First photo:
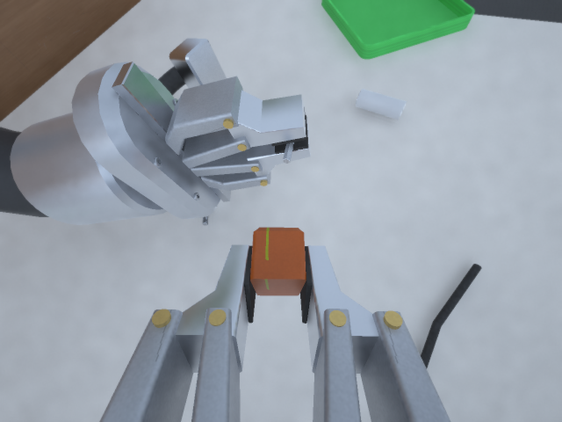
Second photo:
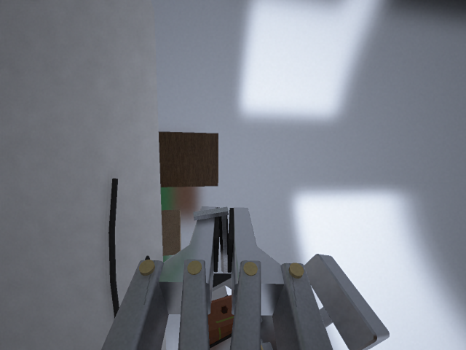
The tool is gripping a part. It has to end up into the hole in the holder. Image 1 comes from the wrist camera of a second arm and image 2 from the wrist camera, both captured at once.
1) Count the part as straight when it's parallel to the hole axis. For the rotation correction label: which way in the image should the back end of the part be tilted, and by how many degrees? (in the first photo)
Left, 10°
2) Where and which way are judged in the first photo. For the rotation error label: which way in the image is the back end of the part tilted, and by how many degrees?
Right, 10°
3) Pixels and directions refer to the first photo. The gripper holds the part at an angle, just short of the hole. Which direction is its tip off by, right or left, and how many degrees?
Left, 10 degrees
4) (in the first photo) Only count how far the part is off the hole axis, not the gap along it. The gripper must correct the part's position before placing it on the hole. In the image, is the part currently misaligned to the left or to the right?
To the right
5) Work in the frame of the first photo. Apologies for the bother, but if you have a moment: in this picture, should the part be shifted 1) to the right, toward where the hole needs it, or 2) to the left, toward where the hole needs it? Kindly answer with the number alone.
2
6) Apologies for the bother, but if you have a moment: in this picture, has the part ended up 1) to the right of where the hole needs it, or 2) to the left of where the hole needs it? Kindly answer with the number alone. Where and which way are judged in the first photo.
1
